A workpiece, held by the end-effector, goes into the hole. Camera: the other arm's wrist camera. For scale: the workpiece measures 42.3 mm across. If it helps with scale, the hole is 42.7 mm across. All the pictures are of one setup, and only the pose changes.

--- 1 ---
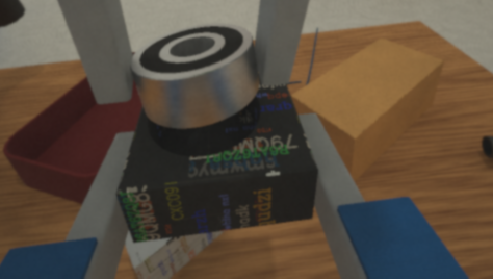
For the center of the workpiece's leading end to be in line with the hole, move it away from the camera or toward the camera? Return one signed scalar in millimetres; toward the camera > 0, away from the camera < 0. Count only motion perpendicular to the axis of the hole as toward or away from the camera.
0
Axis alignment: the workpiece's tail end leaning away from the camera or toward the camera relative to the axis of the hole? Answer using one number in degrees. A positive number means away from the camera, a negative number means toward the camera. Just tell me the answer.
6
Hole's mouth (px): [205, 110]
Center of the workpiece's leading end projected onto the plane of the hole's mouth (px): [205, 110]

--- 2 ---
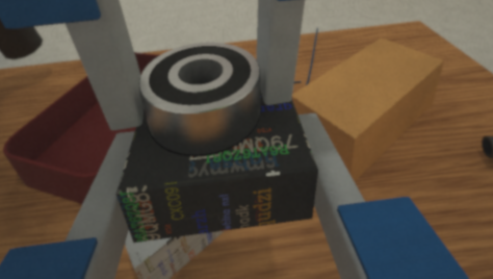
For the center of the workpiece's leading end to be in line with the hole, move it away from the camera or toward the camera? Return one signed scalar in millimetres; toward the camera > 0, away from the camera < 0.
0
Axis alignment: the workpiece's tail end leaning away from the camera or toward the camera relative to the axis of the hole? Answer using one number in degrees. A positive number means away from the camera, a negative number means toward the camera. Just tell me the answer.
0
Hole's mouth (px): [205, 110]
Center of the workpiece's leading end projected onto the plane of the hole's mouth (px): [205, 110]

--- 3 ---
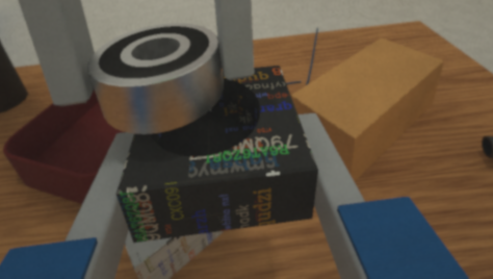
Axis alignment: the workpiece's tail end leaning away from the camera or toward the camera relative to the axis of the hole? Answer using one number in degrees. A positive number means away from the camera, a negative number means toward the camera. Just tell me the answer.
3
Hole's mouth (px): [205, 110]
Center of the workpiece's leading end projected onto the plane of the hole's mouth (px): [170, 114]

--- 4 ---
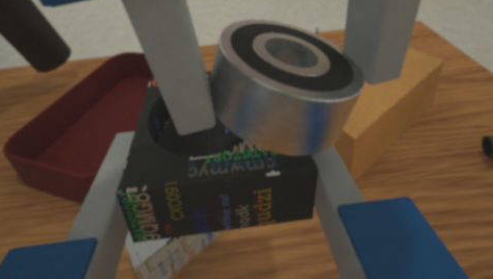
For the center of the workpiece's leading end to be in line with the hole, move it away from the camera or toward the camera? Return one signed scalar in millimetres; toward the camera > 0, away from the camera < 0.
-17
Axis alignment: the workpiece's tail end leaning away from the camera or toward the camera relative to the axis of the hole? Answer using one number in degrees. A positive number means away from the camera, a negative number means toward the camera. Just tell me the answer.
1
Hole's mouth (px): [205, 110]
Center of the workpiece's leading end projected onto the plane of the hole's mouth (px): [273, 140]

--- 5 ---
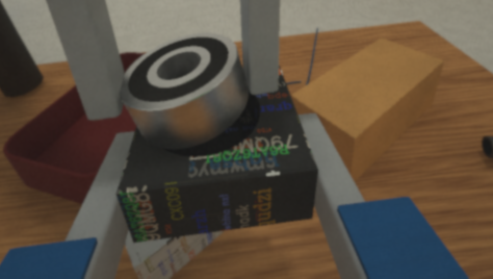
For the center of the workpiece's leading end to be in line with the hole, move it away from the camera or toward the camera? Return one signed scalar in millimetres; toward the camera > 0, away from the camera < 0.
1
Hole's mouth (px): [205, 110]
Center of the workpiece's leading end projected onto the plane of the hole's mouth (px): [195, 110]

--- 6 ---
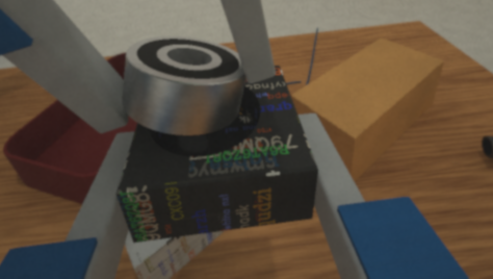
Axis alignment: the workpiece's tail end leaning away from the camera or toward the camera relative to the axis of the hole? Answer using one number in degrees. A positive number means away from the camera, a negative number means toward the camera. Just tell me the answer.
8
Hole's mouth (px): [205, 110]
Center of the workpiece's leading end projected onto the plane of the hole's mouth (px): [185, 112]

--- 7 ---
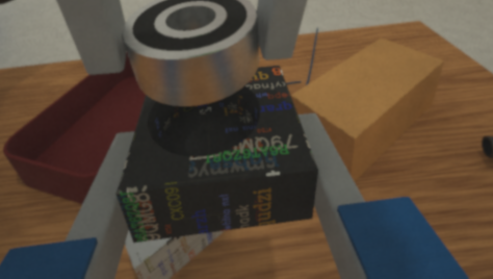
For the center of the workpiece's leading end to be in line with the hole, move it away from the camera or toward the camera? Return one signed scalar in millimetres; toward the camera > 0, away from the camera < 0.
0
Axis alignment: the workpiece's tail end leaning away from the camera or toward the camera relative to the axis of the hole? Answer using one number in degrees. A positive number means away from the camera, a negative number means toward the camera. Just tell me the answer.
-5
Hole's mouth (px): [205, 110]
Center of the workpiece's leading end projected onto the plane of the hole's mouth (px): [205, 110]
